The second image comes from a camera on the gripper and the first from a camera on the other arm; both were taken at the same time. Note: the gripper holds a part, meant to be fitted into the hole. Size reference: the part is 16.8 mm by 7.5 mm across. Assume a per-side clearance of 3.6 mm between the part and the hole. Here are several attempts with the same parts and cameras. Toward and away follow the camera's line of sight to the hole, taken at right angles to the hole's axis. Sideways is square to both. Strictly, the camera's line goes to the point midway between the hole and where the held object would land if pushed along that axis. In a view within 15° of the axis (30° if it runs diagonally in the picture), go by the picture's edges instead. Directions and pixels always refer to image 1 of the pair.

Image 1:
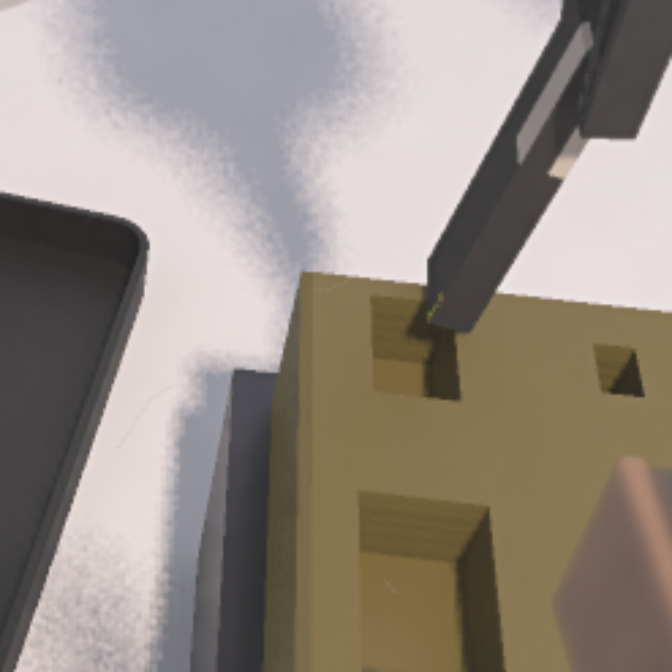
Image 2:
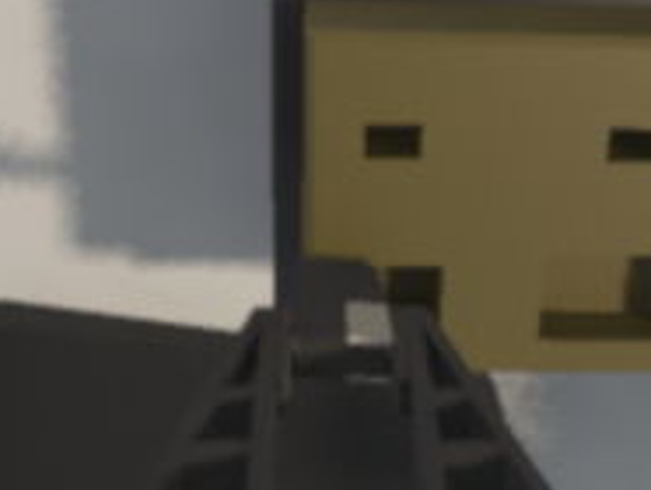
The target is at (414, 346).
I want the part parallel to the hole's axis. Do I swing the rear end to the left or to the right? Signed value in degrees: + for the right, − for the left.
-9

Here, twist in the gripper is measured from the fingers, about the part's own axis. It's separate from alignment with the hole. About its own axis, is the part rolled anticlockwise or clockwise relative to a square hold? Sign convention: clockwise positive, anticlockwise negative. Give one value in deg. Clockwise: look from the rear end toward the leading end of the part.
2

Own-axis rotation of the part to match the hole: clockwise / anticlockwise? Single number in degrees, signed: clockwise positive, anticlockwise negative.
-2

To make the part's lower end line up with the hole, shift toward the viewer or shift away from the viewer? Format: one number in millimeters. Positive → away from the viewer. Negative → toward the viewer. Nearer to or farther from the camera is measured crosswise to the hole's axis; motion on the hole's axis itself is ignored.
-12

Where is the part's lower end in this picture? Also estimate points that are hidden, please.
(446, 299)

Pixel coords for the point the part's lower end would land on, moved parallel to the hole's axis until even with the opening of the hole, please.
(444, 305)

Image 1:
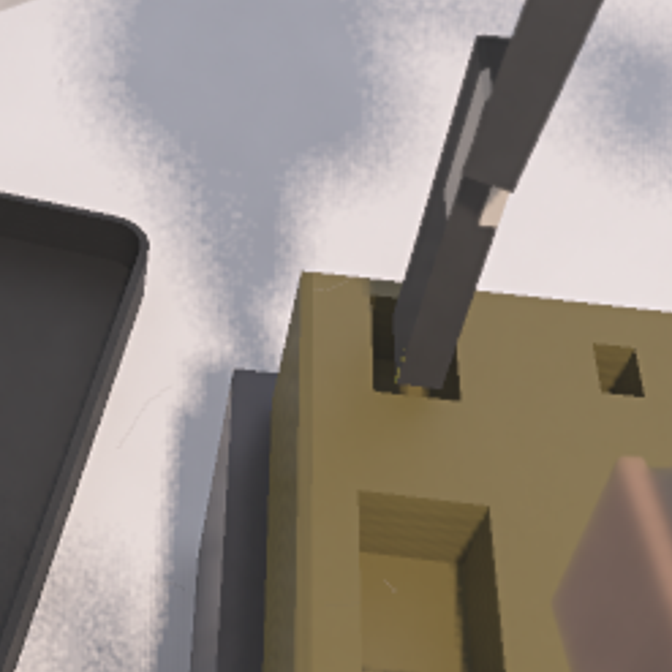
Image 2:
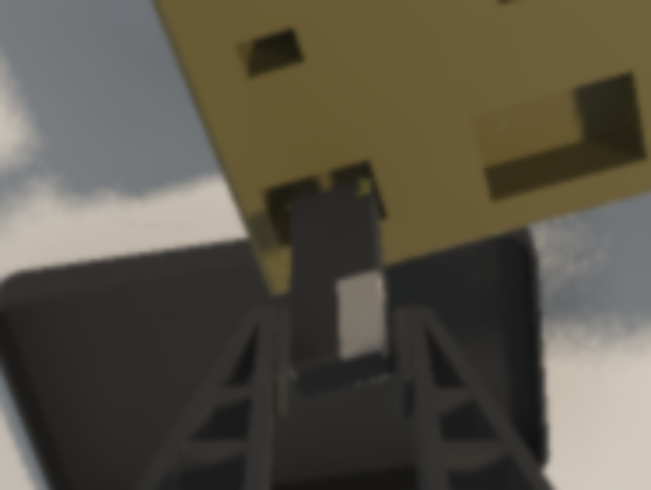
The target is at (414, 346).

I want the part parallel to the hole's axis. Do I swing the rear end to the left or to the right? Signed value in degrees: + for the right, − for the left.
0

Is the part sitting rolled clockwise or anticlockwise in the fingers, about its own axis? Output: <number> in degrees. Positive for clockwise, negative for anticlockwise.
-18

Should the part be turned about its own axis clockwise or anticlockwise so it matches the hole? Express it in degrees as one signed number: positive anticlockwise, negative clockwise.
0

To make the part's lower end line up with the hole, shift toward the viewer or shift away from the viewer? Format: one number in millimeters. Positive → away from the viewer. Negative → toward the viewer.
2

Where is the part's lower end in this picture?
(415, 355)

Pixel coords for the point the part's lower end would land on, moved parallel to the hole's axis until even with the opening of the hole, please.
(414, 356)
